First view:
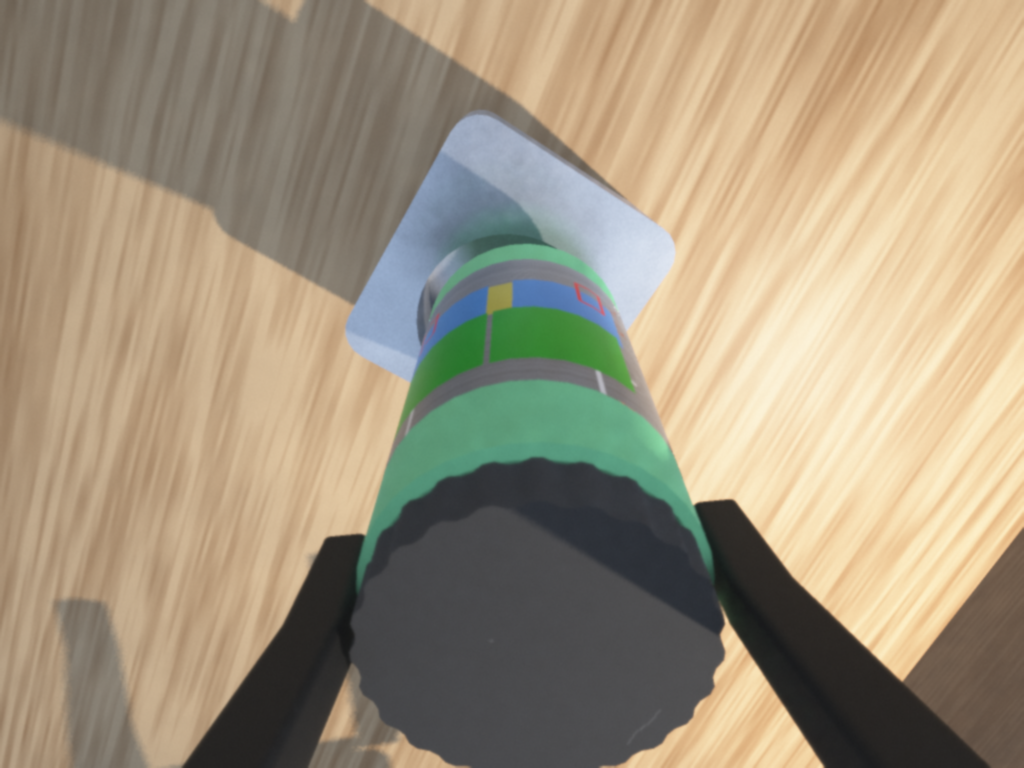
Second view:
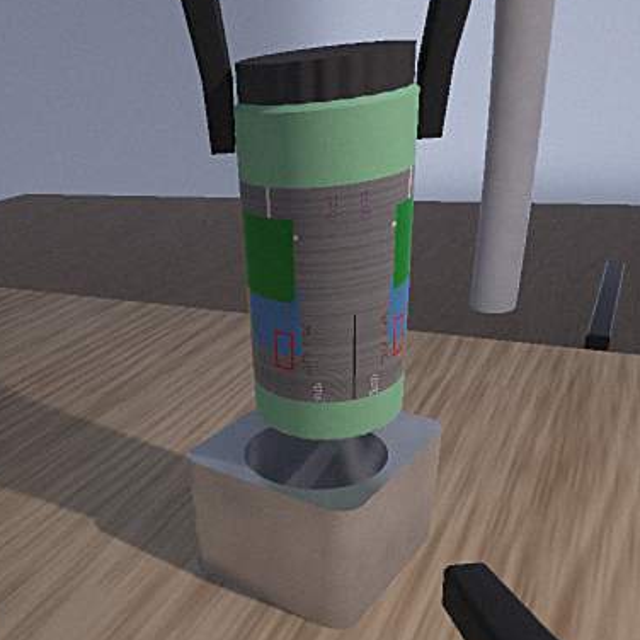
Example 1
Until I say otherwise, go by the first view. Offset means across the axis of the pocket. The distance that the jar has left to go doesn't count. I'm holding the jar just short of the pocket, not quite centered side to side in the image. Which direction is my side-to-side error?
Rightward.
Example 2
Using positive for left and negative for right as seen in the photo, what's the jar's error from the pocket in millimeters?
-5.8 mm
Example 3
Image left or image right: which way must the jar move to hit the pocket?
Image left
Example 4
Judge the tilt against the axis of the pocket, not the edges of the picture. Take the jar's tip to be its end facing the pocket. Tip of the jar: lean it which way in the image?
Left
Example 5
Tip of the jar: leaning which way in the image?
Right
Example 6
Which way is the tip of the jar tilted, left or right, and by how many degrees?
Right, 2 degrees
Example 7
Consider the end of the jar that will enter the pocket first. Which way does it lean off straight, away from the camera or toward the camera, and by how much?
Toward the camera, 3°
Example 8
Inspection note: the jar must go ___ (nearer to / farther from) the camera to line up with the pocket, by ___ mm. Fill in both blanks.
Farther from, 2.1 mm
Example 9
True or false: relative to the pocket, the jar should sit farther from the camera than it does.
True
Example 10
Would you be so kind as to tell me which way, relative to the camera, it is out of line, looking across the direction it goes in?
Toward the camera
